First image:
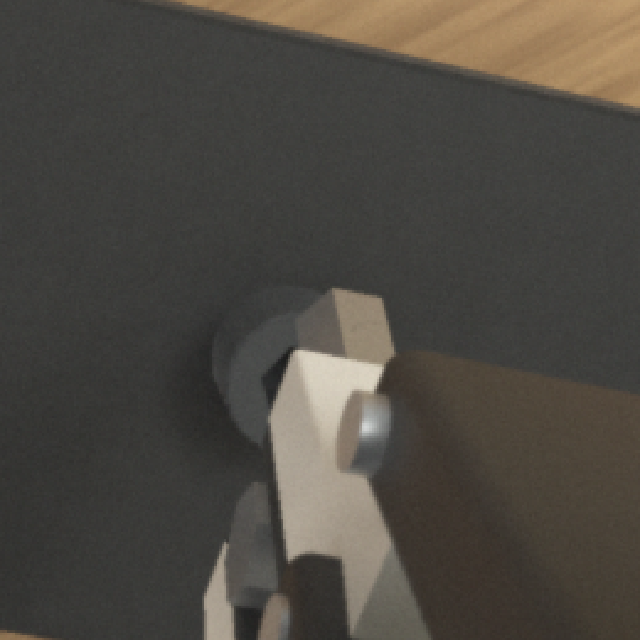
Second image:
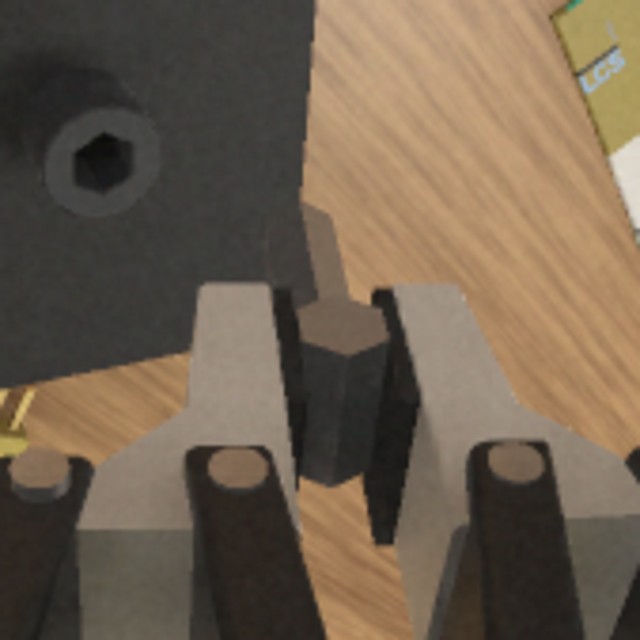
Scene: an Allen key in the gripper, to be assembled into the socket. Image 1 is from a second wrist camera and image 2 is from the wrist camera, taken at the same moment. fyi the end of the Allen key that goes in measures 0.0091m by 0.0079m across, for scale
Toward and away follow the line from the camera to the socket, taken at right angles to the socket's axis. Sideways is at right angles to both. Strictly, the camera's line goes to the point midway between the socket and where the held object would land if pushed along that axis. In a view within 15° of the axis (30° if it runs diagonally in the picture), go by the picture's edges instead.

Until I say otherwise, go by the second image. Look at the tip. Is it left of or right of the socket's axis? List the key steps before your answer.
Tip at [296, 229], socket at [103, 164]
Gap along the axis ≈ 30.4 mm
Pushed straight in, it lands at [205, 110]
Its miss has a component of 114.5 px right
Scale that way ≈ 7.39 px/mm
Offset = 114.5 / 7.39 = 15.5 mm
So: right

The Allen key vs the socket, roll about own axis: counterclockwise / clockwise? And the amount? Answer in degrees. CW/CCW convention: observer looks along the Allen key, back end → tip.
0°

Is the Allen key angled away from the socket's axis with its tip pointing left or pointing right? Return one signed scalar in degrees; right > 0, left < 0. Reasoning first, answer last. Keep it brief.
Tip at [296, 229]
30 mm back along its center line: [326, 398]
If it were straight, that would be at [415, 389]
The difference has a component of 79.9 px left
At about 10.1 px/mm, that's 79.9 / 10.1 = 7.9 mm
Its back end leans asin(7.9 / 30) = 15° that way, so its tip points right
So: 15

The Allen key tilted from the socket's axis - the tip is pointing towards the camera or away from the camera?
away
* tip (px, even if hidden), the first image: [342, 325]
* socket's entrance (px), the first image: [302, 386]
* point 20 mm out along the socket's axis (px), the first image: [339, 446]
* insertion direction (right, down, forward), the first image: [-0.08, -0.29, 0.95]
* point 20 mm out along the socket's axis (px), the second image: [150, 244]
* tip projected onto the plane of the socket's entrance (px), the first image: [284, 251]

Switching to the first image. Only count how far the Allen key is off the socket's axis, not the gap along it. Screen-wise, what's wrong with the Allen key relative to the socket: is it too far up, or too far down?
It's too far up on the screen.
